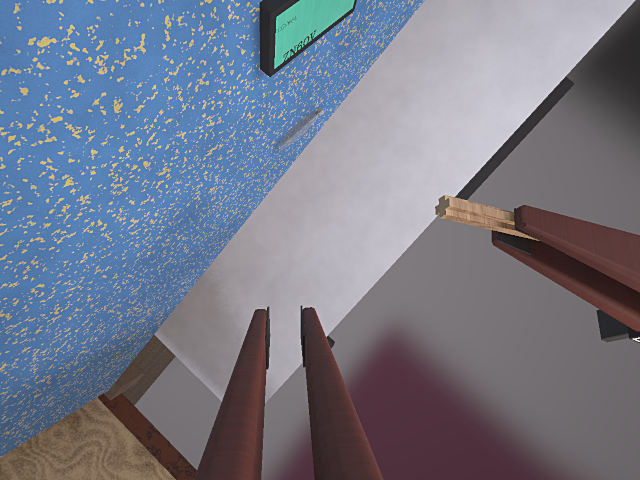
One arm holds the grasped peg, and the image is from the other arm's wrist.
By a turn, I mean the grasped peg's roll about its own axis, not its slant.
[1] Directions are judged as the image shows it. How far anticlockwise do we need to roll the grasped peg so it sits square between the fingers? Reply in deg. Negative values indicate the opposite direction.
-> 7.1

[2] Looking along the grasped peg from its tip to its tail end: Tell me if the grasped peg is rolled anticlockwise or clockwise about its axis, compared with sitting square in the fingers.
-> Clockwise

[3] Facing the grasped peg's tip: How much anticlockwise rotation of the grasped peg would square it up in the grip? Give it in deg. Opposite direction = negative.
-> 7.1
